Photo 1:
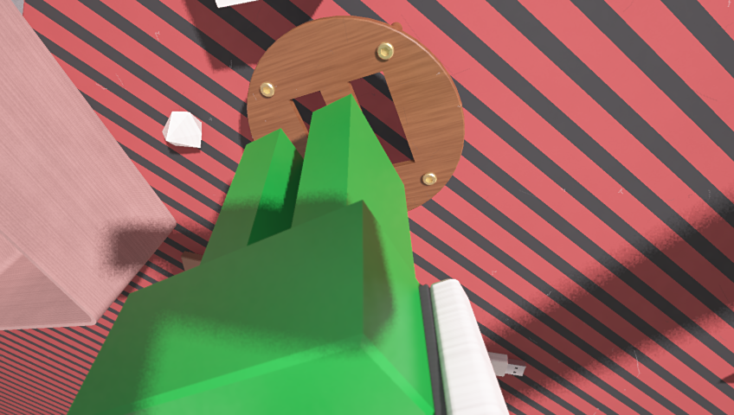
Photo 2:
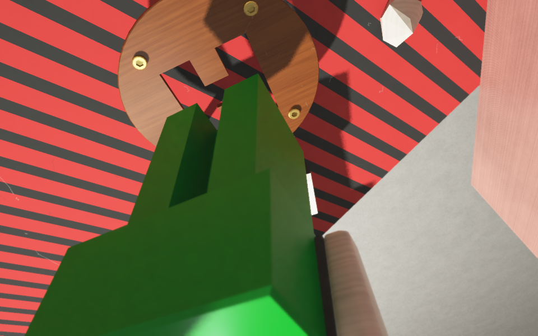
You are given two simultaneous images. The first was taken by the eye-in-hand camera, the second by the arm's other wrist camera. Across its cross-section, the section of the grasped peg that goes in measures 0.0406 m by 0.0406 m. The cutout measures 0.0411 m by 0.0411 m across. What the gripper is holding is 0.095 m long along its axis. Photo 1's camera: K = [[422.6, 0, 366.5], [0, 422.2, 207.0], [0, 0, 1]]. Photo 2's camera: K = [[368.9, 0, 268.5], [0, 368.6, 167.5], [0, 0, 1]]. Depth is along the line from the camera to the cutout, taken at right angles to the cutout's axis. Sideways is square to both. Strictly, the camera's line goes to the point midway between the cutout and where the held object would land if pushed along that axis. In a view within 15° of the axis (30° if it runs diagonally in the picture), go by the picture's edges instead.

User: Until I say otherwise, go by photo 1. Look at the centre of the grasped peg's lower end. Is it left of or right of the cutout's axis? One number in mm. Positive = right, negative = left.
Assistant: -3.3
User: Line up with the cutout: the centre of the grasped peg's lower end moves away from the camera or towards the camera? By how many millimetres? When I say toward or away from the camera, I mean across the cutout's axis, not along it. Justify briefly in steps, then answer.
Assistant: Photo 1: tip at (328, 164), cutout at (353, 132)
Photo 2: tip at (237, 133), cutout at (223, 92)
Let g be the gap along the axis, d the offset away from photo 1's camera, and s the offset to the right in photo 1
s ≈ -3.3 mm
In photo 1 it looks 13.9 mm out along the axis: 0.53 g + 0.85 d + 0.02 s = 13.9
In photo 2 it looks 17.7 mm out along the axis: 0.5 g - 0.74 d - 0.44 s = 17.7
Solving: g = 29.5 mm, d = -2.0 mm
Final answer: 2.0 mm away
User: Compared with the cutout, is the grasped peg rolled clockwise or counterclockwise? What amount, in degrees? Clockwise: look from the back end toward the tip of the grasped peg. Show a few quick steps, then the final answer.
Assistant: Across its tip, its midline runs from (283, 184) to (377, 142)
Matched to the cutout, that would run from (280, 180) to (379, 147)
So it's rolled about 6° counterclockwise
Final answer: 6 deg counterclockwise
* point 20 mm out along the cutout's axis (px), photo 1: (341, 157)
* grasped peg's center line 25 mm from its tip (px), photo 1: (323, 209)
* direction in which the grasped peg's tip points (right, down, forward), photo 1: [-0.01, -0.65, 0.76]
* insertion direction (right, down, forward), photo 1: [0.19, -0.62, 0.76]
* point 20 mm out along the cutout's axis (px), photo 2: (228, 115)
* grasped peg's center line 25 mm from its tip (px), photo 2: (234, 174)
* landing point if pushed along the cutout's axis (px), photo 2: (228, 97)
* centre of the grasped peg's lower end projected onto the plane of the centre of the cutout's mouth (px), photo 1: (347, 124)
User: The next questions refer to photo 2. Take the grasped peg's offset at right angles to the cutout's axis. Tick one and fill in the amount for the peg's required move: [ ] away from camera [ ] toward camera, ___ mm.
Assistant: Toward camera, 3.3 mm
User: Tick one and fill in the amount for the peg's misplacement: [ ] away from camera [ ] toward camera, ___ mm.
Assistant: Away from camera, 3.3 mm
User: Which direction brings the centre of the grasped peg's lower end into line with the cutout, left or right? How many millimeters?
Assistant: 1.8 mm left
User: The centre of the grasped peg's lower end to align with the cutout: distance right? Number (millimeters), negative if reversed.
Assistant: -1.8
